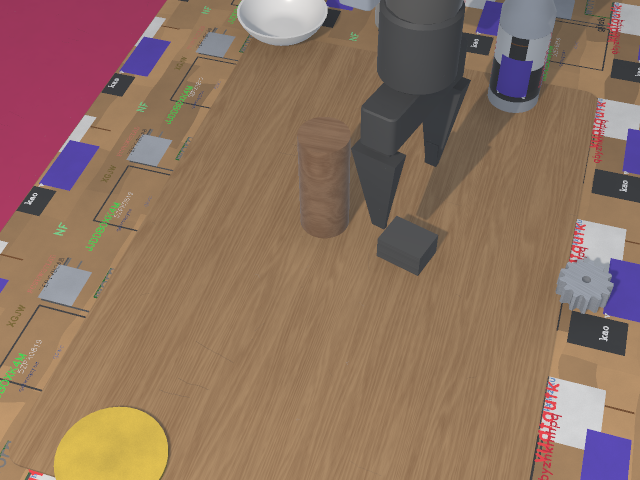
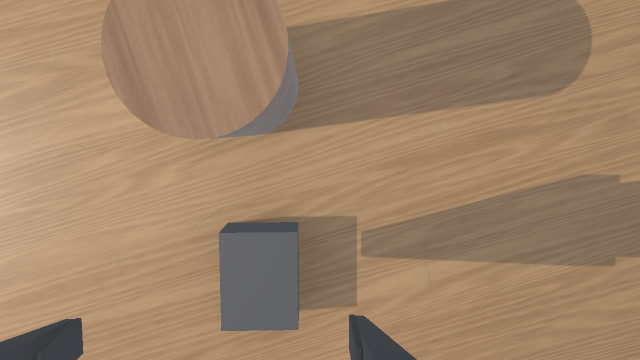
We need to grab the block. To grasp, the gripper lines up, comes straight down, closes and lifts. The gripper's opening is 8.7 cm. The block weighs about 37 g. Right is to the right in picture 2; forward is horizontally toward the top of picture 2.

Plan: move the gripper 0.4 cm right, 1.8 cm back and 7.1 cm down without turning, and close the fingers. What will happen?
It's held firmly, and lifts cleanly.
